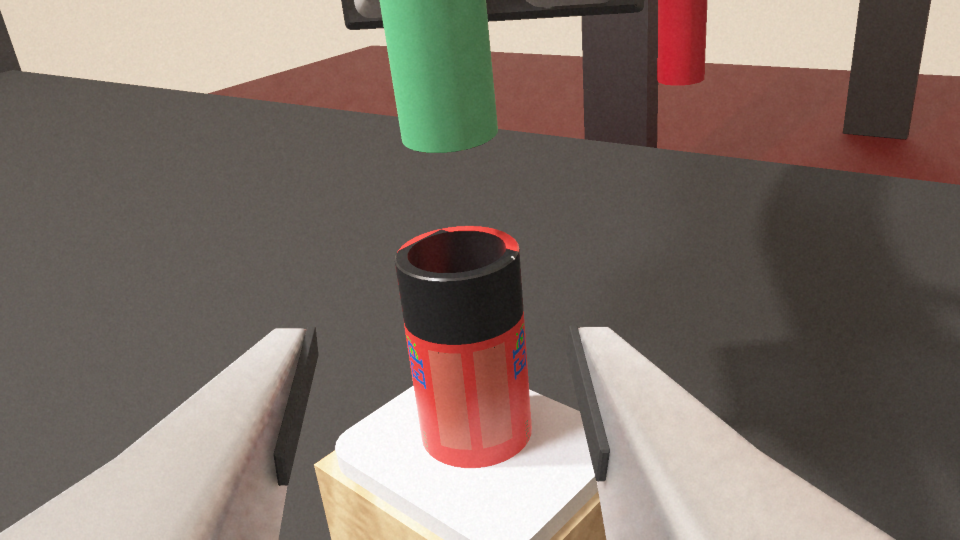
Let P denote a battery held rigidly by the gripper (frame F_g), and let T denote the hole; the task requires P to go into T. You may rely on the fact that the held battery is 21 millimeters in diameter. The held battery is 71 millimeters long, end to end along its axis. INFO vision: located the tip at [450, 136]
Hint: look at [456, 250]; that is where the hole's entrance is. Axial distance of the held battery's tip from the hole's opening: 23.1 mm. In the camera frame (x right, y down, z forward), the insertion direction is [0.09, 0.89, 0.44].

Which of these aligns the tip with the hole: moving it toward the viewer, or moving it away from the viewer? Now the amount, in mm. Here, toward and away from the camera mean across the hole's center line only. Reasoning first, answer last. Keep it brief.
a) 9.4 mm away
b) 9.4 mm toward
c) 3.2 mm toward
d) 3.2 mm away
Tip at [450, 136], hole at [456, 250]
Gap along the axis ≈ 23.1 mm
Pushed straight in, it lands at [460, 233]
Its miss has a component of 17.0 px away from the viewer
Scale that way ≈ 1.81 px/mm
Offset = 17.0 / 1.81 = 9.4 mm
Answer: b

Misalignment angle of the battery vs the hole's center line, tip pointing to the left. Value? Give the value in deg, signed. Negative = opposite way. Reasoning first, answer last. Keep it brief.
Tip at [450, 136]
20 mm back along its center line: [438, 43]
If it were straight, that would be at [440, 42]
The difference has a component of 1.9 px to the left
At about 4.87 px/mm, that's 1.9 / 4.87 = 0.4 mm
Its back end leans asin(0.4 / 20) = 1° that way, so its tip points to the right
Answer: -1

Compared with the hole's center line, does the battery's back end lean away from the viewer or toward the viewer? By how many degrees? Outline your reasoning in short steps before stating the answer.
Tip at [450, 136]
20 mm back along its center line: [438, 43]
If it were straight, that would be at [440, 42]
The difference has a component of 1.0 px toward the viewer
At about 0.86 px/mm, that's 1.0 / 0.86 = 1.2 mm
Its back end leans asin(1.2 / 20) = 3° that way, so its tip points away from the viewer
Answer: 3° toward
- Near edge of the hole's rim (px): [458, 272]
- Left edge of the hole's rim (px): [407, 255]
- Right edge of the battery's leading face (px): [497, 130]
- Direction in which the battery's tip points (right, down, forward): [0.10, 0.86, 0.50]
